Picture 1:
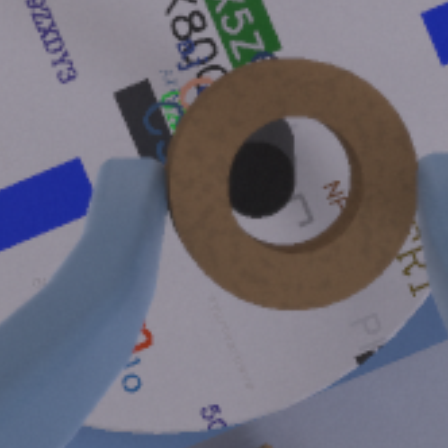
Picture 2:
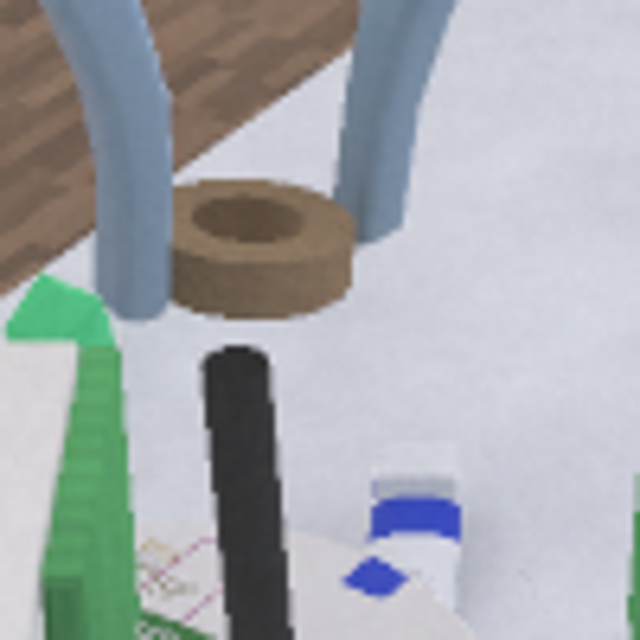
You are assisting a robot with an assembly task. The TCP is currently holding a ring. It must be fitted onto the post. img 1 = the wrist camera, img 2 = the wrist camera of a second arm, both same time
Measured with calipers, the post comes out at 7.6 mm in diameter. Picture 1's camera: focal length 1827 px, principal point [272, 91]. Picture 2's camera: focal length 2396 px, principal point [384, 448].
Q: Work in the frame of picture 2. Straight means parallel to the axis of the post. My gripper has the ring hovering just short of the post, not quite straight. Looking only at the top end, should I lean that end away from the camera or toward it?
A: Toward the camera.
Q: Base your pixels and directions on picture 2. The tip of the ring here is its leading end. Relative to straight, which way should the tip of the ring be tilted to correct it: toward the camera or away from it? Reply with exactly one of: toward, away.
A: away
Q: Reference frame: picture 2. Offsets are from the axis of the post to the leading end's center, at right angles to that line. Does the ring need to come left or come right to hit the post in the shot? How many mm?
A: Left, 2.0 mm
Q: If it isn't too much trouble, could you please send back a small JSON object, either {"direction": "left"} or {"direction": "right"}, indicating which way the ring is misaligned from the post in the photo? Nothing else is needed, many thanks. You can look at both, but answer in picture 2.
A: {"direction": "right"}
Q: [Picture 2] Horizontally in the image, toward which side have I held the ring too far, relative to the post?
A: The right.
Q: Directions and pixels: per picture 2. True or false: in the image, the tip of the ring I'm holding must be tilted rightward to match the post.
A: True
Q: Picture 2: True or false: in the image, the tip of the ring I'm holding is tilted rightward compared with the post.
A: False
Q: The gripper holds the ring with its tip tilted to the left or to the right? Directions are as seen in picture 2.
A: The tip is tilted to the left.
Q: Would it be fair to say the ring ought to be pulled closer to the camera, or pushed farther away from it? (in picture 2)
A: pulled
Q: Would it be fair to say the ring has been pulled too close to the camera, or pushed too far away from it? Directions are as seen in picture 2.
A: pushed
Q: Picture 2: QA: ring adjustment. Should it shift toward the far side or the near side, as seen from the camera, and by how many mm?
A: Near side, 2.2 mm
